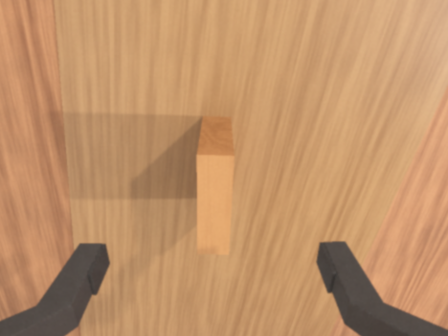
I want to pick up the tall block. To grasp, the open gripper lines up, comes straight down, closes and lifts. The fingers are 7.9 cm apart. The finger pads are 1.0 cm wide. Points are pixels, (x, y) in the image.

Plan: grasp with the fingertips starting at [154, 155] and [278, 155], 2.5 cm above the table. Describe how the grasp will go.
It's held firmly, and lifts cleanly.
